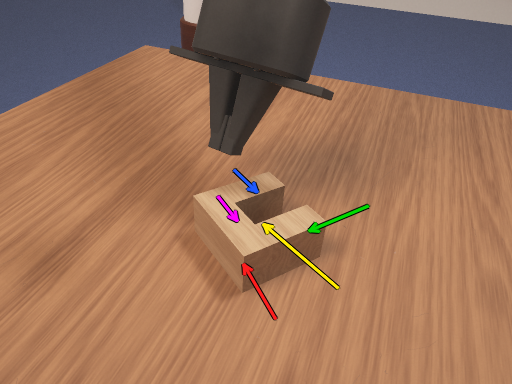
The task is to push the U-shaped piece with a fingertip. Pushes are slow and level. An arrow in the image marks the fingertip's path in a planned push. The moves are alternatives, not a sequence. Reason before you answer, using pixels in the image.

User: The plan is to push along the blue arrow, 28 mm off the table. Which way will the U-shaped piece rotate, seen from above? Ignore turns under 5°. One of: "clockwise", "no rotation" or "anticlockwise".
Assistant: Center of mass: [252, 228]
Path: [234, 170] to [256, 191]
Looking along the push, its line passes 18 mm left of the center of mass.
Pushing on the left turns it clockwise.
Answer: clockwise

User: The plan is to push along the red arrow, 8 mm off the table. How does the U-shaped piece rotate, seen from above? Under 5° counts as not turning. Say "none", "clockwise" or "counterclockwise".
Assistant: Center of mass: [252, 228]
Path: [275, 318] to [244, 265]
Looking along the push, its line passes 17 mm left of the center of mass.
Pushing on the left turns it clockwise.
Answer: clockwise
